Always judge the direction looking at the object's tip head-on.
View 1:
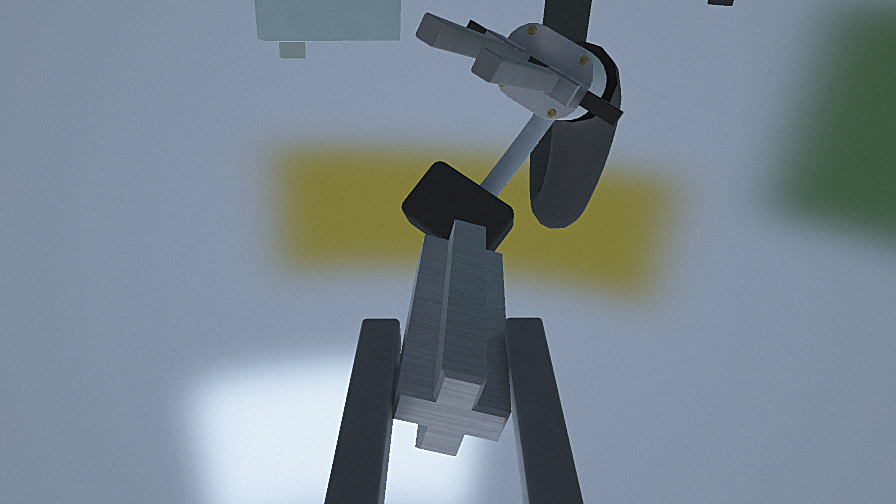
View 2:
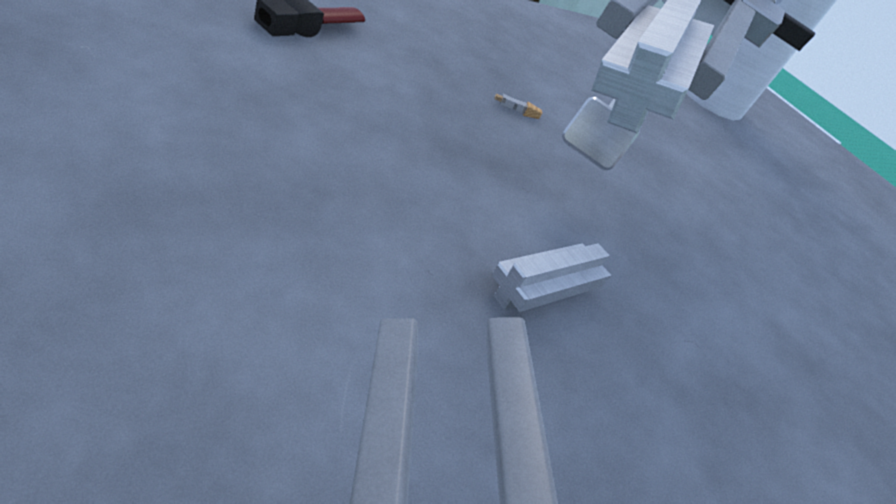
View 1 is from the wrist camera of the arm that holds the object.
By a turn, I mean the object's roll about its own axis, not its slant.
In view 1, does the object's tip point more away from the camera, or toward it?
away
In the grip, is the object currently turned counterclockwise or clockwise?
counterclockwise
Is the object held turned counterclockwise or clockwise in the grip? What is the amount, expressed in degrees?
15 degrees counterclockwise
